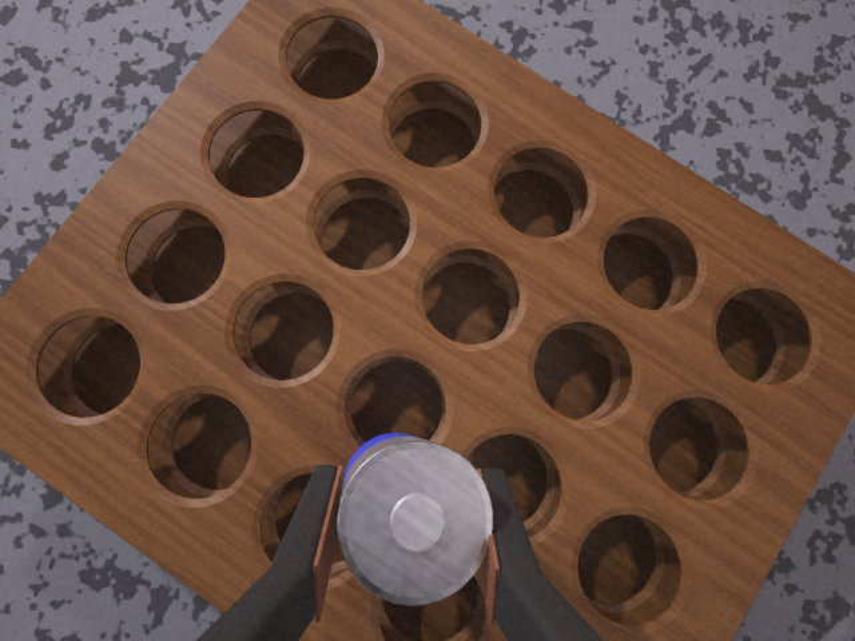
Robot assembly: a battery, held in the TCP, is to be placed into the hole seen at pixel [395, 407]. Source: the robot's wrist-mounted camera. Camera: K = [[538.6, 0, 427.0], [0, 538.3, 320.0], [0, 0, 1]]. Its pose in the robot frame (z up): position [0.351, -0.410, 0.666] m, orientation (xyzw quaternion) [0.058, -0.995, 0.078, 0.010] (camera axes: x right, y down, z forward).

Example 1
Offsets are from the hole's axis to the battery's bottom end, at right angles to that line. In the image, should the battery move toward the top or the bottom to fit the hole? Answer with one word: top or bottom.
top
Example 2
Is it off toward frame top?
No
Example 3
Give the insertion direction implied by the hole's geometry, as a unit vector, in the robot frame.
[0.00, 0.00, -1.00]
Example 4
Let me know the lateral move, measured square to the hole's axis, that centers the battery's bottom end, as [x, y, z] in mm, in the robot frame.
[2.3, -19.4, 0.0]
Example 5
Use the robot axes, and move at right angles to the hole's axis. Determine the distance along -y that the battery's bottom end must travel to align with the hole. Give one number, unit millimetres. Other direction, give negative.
19.4
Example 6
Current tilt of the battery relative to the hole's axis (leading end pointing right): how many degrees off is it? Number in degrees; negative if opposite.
-6
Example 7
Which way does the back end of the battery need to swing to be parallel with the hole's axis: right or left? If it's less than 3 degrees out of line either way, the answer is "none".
Left
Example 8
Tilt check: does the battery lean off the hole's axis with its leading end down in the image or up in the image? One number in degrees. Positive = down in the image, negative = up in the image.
1
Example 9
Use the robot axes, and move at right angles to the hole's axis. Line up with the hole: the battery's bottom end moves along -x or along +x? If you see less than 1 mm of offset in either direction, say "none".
+x
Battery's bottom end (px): (394, 484)
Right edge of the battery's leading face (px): (444, 483)
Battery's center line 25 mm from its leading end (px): (403, 499)
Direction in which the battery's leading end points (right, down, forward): [-0.14, 0.18, 0.97]
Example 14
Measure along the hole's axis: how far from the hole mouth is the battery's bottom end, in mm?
Hard to tell when looking along the axis: about 0 to 13 mm. A look from the side would settle it.
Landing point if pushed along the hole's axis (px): (394, 483)
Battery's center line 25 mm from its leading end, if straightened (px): (390, 502)
